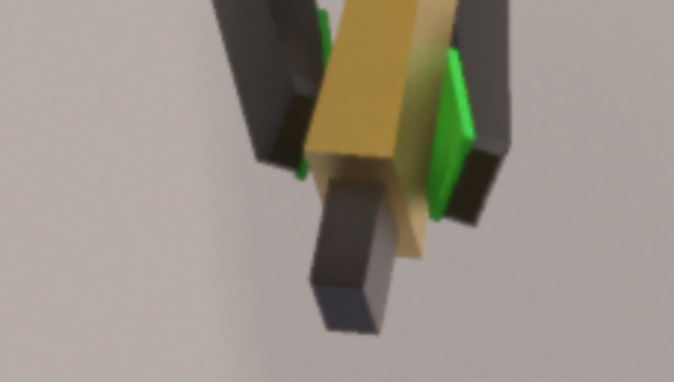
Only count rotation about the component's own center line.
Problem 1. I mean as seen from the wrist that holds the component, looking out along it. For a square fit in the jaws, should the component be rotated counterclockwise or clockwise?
Counterclockwise
